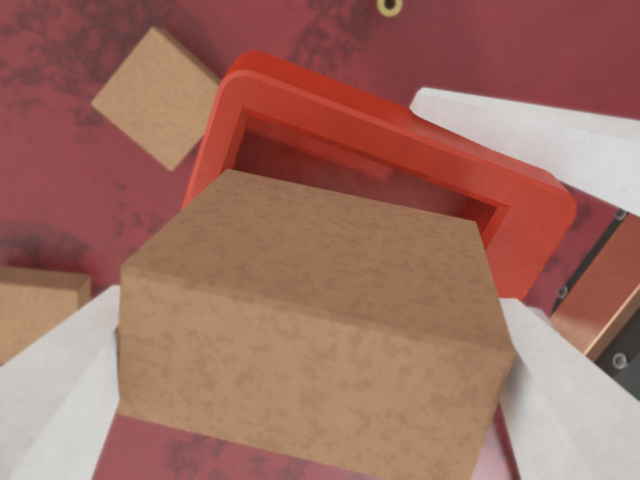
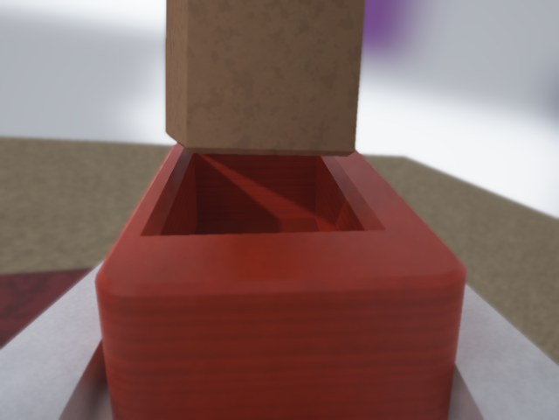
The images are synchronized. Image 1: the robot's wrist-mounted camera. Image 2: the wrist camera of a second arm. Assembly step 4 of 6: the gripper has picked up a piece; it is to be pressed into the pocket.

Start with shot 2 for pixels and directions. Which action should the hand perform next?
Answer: Tilt the piece's back end 2.9 degrees to the left and 8.9 degrees nearer to the camera, pivoting on its leading end. Twist it 11.3 degrees clockwise, as seen from its back end. Move the piece 4.0 mm to the right. Then guide it straight in.

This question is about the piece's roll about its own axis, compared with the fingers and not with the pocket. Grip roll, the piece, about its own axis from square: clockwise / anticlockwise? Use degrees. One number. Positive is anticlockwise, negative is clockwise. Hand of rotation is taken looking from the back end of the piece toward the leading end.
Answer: -8.1

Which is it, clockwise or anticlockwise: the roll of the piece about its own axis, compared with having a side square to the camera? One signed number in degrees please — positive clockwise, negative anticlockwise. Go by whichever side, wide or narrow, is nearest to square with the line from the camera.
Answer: -11.0
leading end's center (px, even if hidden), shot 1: [339, 247]
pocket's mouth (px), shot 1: [351, 224]
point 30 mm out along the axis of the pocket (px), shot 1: [356, 289]
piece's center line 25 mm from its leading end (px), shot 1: [325, 293]
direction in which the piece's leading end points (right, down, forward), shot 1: [0.14, -0.36, 0.92]
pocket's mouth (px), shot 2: [258, 174]
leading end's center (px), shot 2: [239, 144]
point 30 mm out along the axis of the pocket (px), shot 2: [256, 24]
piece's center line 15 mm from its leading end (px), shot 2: [241, 71]
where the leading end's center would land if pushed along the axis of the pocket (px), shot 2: [240, 172]
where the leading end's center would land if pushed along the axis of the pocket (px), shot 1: [338, 235]
